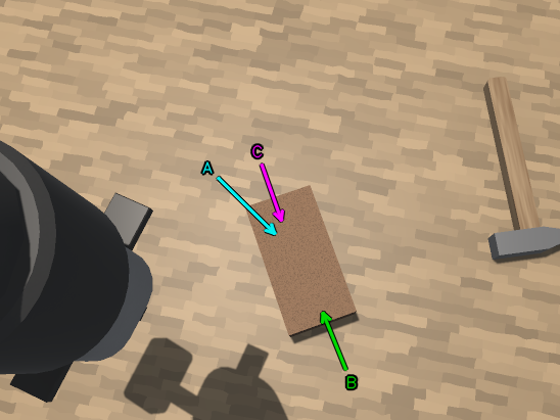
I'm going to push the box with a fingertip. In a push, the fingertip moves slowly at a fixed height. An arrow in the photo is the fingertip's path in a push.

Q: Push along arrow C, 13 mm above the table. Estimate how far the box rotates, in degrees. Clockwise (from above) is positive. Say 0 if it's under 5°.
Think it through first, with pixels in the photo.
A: The push goes from [261, 164] to [281, 219].
In the photo, it goes mostly down.
The center of mass is at [300, 260].
The push's line passes through the center of mass.
Pushing down, through the center of mass, slides it with almost no turn.
Answer: 0
